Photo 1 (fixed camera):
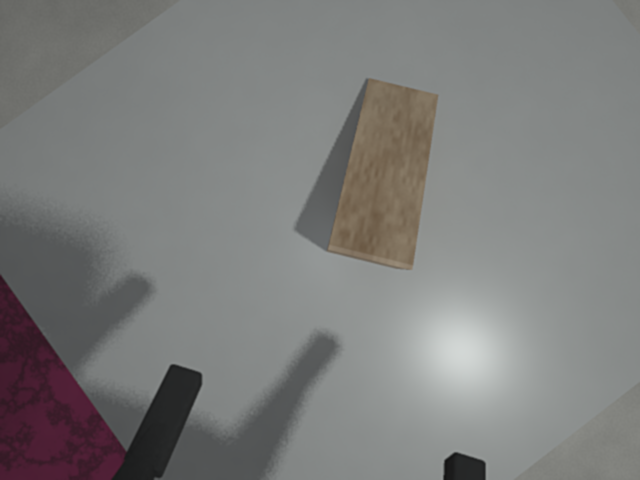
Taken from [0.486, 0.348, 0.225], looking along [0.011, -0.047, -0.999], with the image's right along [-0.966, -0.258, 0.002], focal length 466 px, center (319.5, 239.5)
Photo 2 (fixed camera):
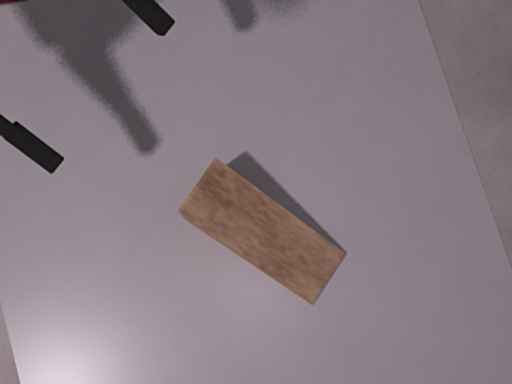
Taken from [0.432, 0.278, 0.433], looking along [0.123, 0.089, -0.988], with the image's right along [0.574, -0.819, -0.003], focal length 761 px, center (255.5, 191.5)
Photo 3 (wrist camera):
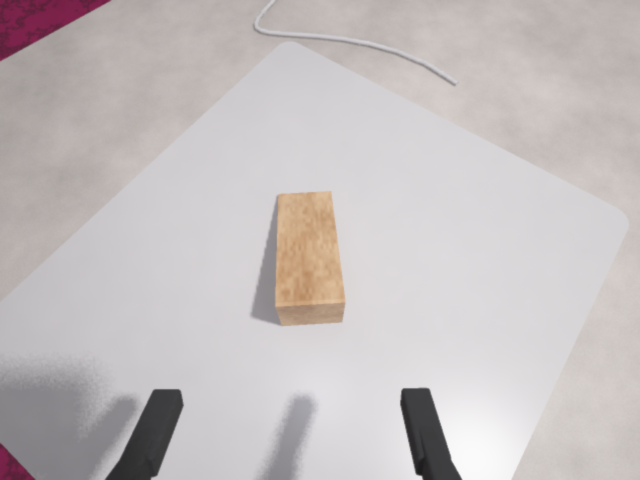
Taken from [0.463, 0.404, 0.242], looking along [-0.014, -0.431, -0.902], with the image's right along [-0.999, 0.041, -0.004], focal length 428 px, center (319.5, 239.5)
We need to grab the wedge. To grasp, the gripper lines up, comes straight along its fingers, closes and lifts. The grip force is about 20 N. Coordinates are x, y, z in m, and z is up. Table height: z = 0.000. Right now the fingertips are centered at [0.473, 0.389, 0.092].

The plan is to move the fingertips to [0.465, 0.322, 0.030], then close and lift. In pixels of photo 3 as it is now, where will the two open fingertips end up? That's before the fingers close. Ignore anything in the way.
[243, 274] and [380, 273]

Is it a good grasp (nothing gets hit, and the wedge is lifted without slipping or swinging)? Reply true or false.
true

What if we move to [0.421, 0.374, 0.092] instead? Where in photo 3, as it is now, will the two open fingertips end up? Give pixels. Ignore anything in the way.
[338, 344] and [544, 343]

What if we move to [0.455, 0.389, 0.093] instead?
[236, 394] and [455, 393]

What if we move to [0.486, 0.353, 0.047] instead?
[189, 326] and [345, 325]

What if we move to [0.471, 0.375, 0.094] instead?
[190, 351] and [401, 350]

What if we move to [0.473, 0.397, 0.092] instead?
[180, 424] and [403, 423]

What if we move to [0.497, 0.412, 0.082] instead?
[110, 477] and [329, 476]

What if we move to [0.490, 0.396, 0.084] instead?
[137, 423] and [348, 422]
